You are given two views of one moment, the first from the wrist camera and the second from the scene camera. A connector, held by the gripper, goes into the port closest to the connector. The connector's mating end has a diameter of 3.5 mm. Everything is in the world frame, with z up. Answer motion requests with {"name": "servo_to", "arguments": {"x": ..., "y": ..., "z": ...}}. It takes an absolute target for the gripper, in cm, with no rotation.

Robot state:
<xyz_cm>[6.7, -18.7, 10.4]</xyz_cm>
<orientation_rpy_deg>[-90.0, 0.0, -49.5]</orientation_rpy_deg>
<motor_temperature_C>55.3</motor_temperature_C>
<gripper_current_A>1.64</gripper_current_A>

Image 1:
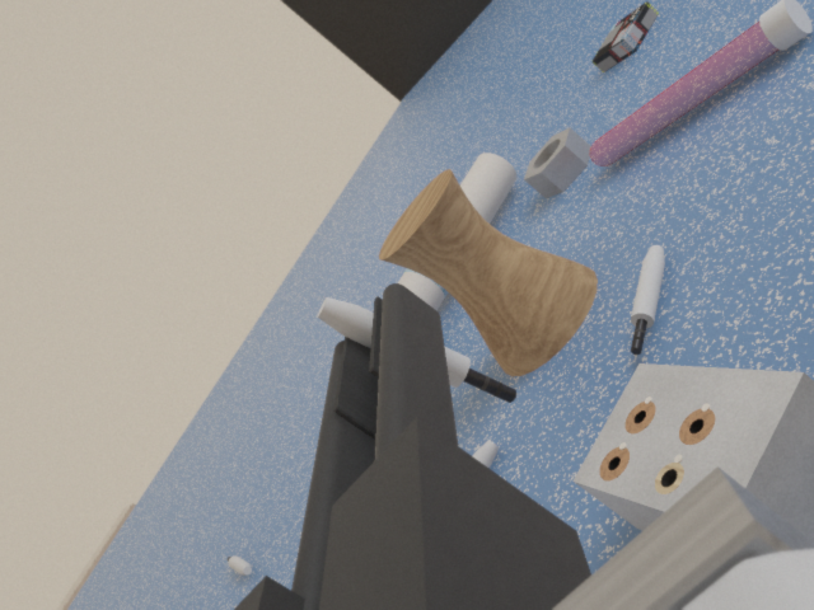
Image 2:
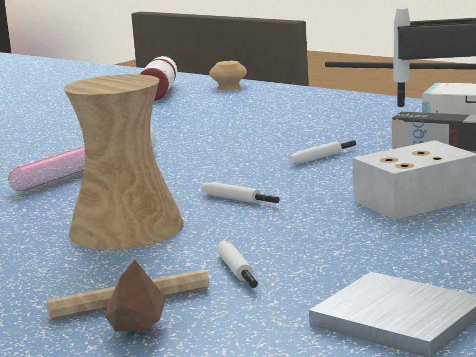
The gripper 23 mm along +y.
{"name": "servo_to", "arguments": {"x": 6.7, "y": -16.4, "z": 10.4}}
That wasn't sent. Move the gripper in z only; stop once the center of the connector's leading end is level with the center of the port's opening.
{"name": "servo_to", "arguments": {"x": 6.7, "y": -18.7, "z": 7.3}}
